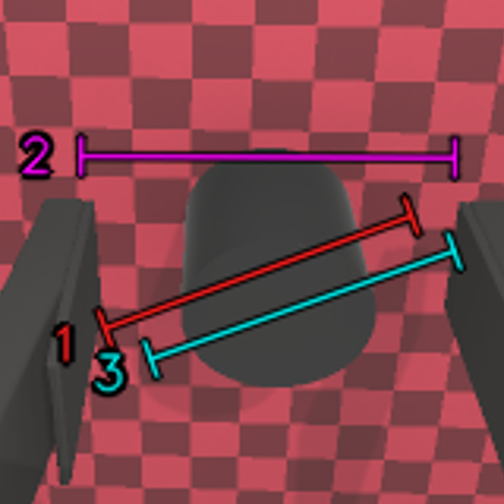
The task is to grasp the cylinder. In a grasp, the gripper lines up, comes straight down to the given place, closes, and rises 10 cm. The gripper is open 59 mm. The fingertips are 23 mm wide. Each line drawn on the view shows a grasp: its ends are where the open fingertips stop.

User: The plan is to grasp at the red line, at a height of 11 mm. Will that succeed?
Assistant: Yes
